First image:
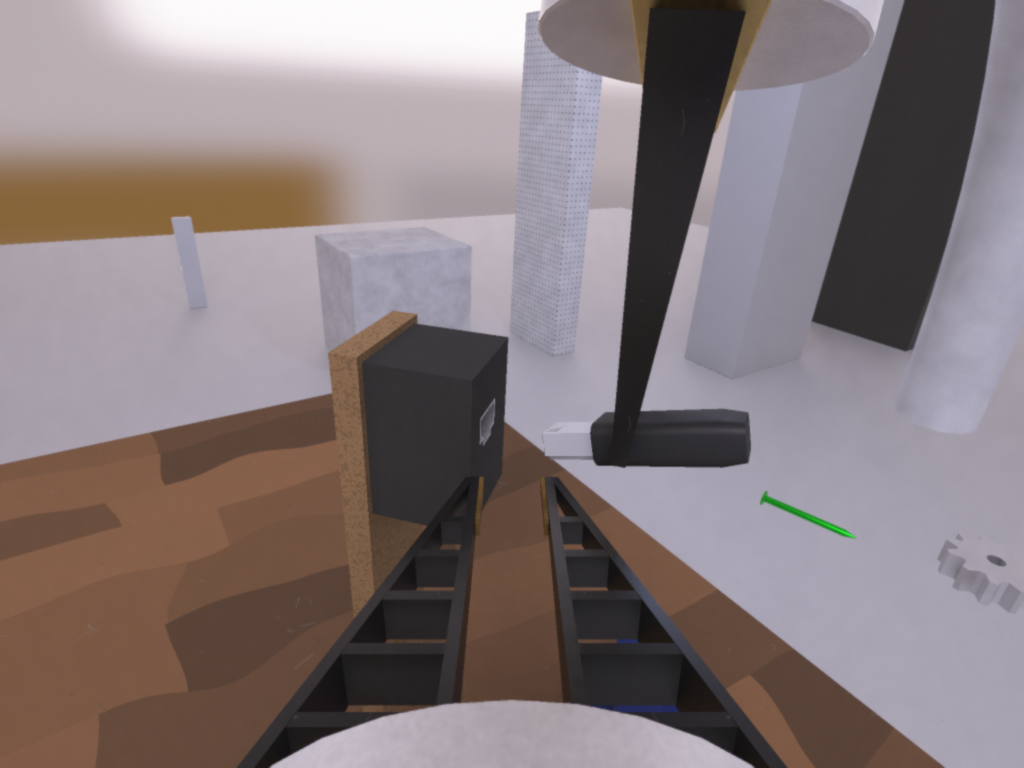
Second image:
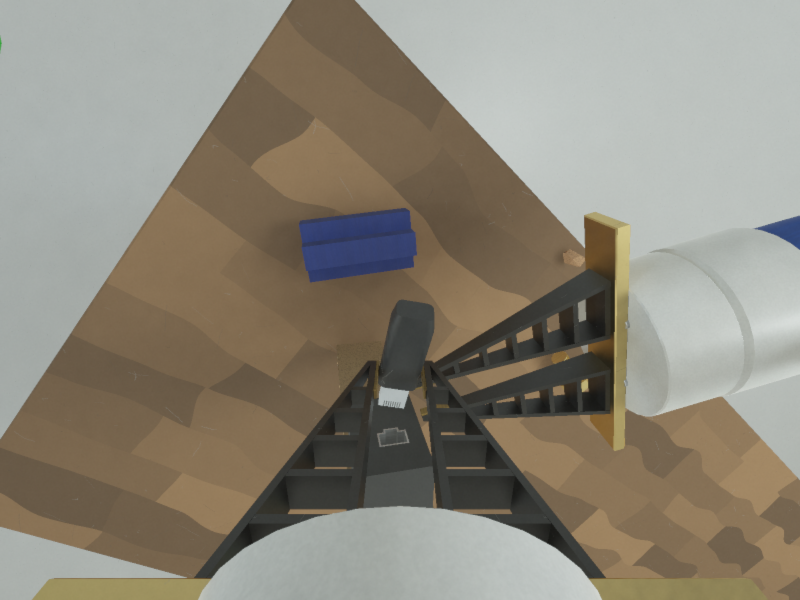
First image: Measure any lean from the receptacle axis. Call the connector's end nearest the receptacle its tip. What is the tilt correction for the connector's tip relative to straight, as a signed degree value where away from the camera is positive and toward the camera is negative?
-15°
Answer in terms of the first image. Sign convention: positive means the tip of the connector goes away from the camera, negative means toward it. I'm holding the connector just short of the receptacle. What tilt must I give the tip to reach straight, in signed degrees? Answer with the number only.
-15
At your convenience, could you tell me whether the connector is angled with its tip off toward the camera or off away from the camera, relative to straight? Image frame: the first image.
Away
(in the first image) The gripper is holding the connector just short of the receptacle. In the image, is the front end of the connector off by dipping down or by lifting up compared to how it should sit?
down
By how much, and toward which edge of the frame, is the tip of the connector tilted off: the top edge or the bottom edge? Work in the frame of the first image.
10° toward the bottom edge
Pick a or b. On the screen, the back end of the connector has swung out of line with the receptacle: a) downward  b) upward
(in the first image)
b
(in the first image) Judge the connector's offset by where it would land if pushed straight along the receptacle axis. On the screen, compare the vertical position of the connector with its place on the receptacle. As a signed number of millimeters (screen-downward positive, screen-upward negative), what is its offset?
+1.8 mm
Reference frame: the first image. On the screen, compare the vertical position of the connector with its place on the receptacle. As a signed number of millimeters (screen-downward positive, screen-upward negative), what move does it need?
-1.8 mm
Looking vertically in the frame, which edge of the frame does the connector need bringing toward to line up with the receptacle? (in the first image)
The top edge
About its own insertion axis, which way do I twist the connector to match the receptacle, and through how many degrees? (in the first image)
Counterclockwise, through 11 degrees.
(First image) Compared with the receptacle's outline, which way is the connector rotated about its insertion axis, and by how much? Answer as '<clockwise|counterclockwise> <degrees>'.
clockwise 11
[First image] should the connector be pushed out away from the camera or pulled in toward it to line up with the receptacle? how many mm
pulled in toward the camera, 1.4 mm
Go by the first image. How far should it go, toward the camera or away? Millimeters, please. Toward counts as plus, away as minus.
+1.4 mm
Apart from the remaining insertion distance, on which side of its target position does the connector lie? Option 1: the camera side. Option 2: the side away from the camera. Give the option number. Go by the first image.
2
